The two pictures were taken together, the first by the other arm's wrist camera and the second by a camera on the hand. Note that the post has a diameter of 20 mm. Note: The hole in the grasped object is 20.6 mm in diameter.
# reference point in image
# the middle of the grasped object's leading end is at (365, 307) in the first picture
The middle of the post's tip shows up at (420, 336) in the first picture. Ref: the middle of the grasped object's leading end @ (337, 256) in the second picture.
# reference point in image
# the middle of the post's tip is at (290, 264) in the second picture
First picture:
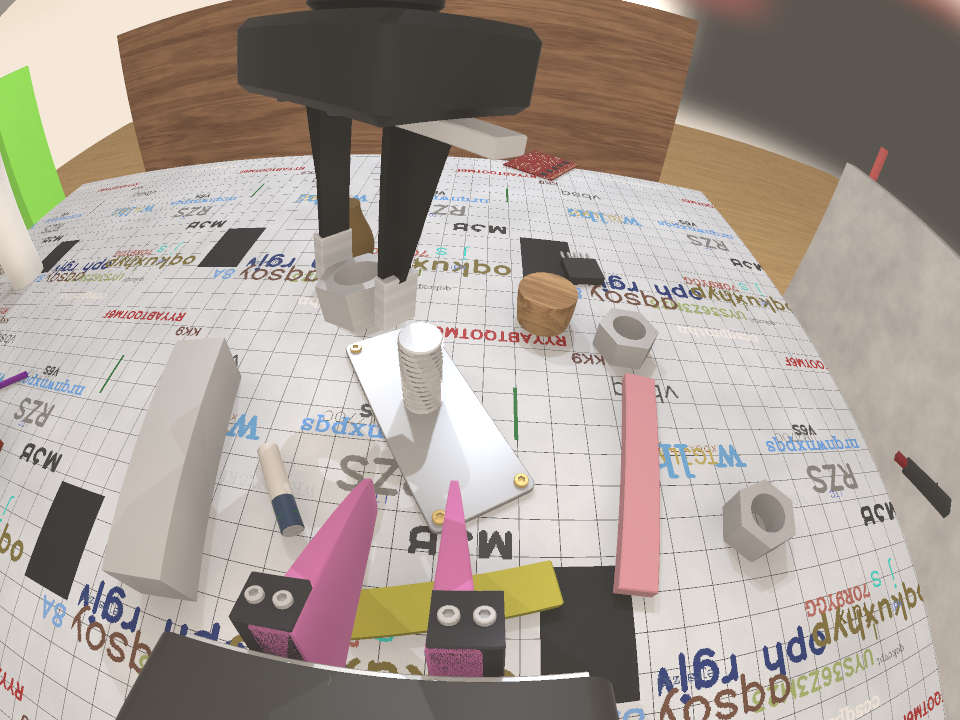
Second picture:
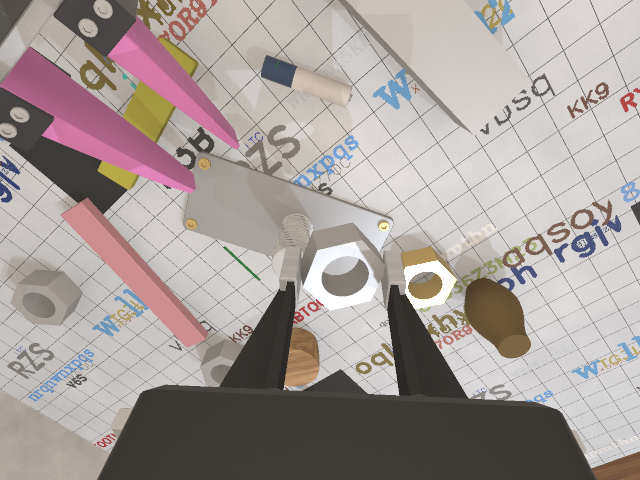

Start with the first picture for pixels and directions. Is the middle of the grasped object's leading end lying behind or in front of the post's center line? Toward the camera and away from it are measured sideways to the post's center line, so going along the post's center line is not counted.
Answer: behind
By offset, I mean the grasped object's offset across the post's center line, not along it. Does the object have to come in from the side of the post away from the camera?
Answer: Yes
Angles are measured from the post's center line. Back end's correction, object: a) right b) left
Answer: a
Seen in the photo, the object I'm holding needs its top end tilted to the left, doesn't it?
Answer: No
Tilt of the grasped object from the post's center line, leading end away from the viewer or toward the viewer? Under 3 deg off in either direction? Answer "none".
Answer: toward
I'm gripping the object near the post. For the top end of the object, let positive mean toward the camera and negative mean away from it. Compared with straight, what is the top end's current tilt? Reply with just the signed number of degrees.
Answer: -8.1
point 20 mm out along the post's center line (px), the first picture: (419, 299)
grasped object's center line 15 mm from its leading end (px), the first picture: (358, 276)
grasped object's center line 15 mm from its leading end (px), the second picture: (344, 274)
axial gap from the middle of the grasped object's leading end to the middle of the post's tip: 8.2 mm
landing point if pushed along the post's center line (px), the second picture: (337, 248)
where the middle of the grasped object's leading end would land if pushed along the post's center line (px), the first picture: (367, 321)
